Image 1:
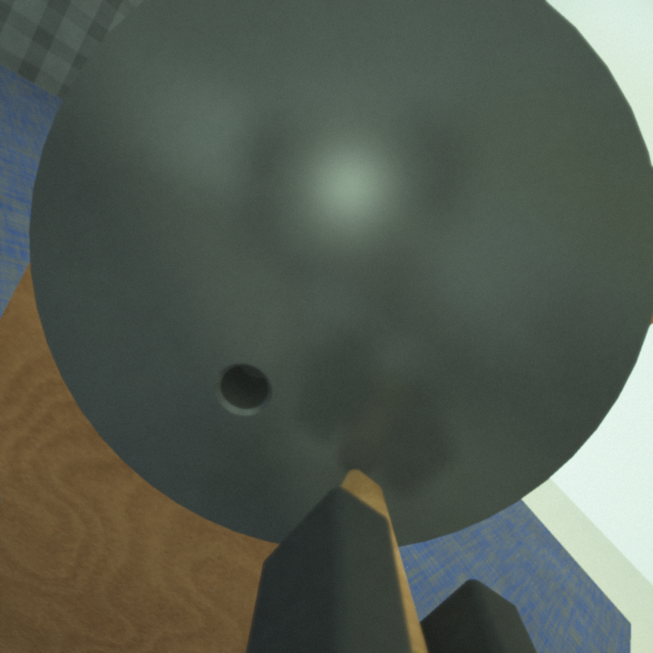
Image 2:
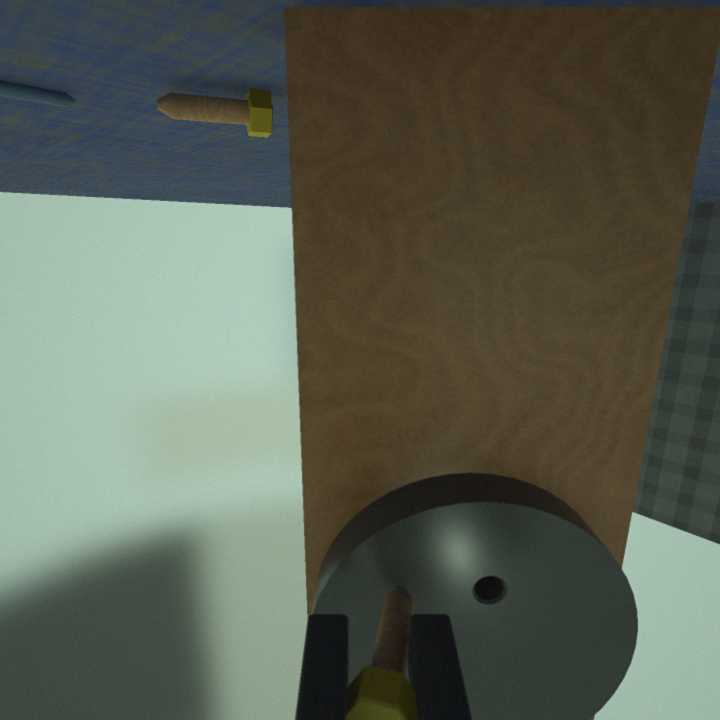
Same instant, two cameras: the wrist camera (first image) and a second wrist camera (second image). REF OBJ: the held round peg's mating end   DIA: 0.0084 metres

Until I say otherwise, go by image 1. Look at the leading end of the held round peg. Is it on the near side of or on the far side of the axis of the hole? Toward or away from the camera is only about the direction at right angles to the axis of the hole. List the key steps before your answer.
Image 1: leading end at (354, 474), hole at (243, 390)
Image 2: leading end at (401, 589), hole at (489, 590)
Let g be the gap along the axis, d the offset away from image 1's camera, and s the offset to the right in image 1
s ≈ 23.0 mm
In image 1 it looks 5.0 mm out along the axis: 0.52 g + 0.82 d - 0.25 s = 5.0
In image 2 it looks -6.7 mm out along the axis: 0.7 g - 0.71 d + 0.08 s = -6.7
Solving: g = 0.7 mm, d = 12.7 mm
=> Far side
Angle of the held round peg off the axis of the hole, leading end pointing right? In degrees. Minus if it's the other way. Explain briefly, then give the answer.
Leading end at (354, 474)
10 mm back along its center line: (364, 521)
If it were straight, that would be at (354, 515)
The difference has a component of 11.3 px right
At about 6.02 px/mm, that's 11.3 / 6.02 = 1.9 mm
Its rear end leans asin(1.9 / 10) = 11° that way, so its leading end points left
=> -11
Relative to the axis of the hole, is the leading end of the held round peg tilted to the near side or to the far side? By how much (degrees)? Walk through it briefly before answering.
Leading end at (354, 474)
10 mm back along its center line: (364, 521)
If it were straight, that would be at (354, 515)
The difference has a component of 5.3 px to the far side
At about 4.82 px/mm, that's 5.3 / 4.82 = 1.1 mm
Its rear end leans asin(1.1 / 10) = 6° that way, so its leading end points to the near side
=> 6° to the near side
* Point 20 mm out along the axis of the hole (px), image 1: (205, 461)
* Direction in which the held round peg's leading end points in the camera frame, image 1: [-0.11, -0.46, 0.88]
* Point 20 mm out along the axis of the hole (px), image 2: (511, 650)
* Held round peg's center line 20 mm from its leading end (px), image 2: (391, 647)
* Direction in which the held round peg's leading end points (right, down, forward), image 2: [0.22, -0.25, 0.94]
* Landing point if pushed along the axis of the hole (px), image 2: (401, 588)
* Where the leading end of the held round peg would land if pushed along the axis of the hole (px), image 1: (354, 472)
